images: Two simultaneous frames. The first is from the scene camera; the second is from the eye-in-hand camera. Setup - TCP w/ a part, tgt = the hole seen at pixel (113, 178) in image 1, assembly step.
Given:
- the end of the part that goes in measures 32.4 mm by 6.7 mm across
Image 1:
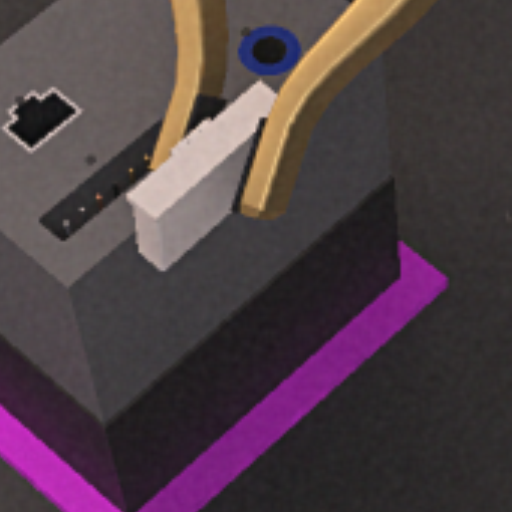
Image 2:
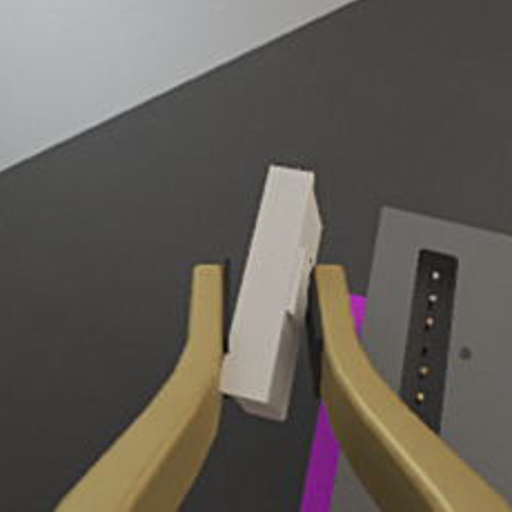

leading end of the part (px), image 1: [211, 207]
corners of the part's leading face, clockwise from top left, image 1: [137, 251], [259, 143], [284, 164], [163, 273]
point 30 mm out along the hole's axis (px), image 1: [92, 86]
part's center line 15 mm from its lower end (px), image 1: [209, 165]
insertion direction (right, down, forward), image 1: [-0.01, 0.50, 0.87]
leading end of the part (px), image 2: [285, 312]
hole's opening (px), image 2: [427, 343]
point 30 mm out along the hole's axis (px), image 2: [448, 295]
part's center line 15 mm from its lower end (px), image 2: [273, 285]
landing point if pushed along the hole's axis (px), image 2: [288, 328]
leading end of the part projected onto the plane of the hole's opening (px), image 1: [217, 239]
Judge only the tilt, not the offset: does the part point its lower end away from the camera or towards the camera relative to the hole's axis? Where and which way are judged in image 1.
away
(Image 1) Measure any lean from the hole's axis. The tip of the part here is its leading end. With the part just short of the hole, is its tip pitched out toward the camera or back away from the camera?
Back away from the camera
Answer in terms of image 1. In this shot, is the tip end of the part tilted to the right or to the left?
It's tilted to the left.
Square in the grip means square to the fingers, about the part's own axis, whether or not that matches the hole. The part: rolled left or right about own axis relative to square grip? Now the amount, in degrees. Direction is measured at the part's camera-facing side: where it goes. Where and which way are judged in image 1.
15° left
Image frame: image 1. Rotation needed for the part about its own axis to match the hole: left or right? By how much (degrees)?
2° left
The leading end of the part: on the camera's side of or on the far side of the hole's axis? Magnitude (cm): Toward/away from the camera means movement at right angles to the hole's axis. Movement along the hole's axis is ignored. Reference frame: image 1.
1.83 cm to the camera's side
